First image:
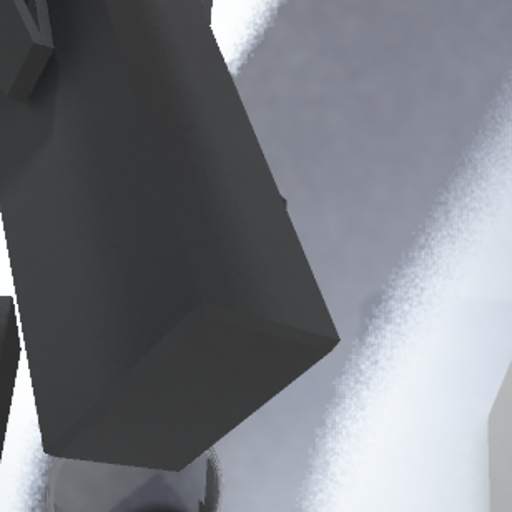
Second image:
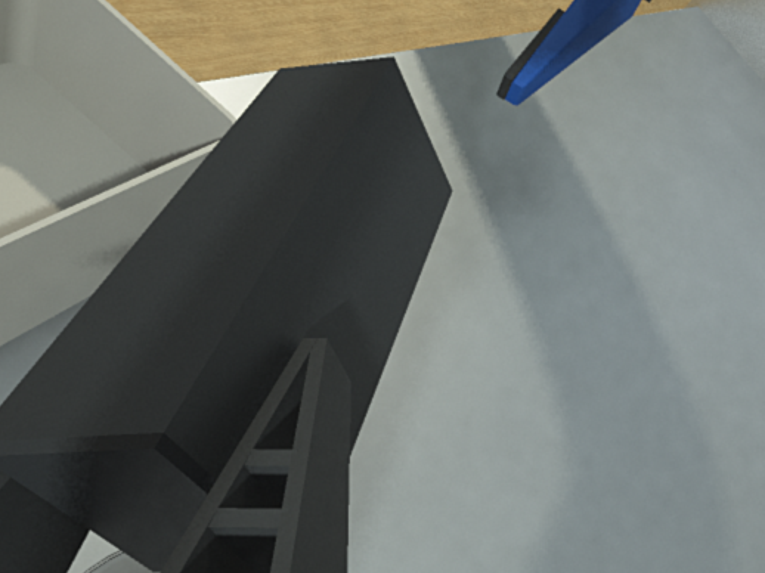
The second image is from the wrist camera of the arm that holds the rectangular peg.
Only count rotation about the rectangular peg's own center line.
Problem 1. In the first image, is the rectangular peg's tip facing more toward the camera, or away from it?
toward
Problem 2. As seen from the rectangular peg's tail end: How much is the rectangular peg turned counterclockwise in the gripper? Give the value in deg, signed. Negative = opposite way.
6.0
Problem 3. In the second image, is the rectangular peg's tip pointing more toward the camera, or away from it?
away
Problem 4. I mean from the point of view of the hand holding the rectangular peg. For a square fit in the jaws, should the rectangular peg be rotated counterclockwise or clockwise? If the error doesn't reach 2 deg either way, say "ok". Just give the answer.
clockwise
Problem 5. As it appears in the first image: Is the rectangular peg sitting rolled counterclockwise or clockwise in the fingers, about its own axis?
clockwise
